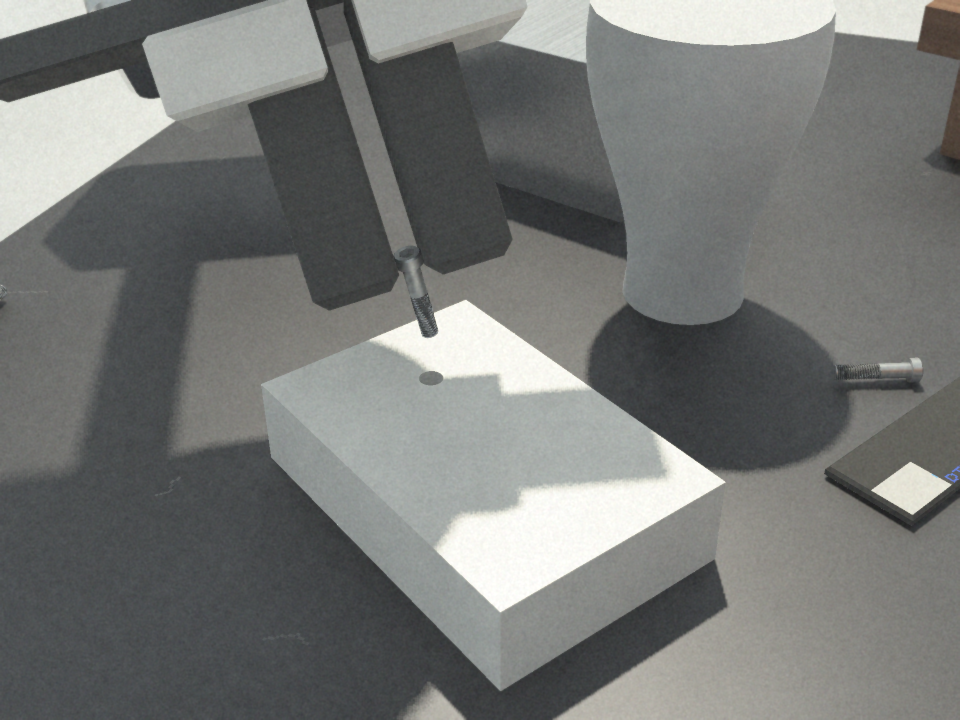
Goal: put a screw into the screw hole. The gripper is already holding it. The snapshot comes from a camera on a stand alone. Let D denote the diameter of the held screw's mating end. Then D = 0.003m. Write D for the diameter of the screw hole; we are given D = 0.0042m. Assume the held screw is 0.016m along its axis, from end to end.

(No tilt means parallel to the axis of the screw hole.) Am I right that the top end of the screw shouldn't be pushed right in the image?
No
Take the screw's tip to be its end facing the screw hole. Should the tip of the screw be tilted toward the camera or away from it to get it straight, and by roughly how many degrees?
Toward the camera, 3°
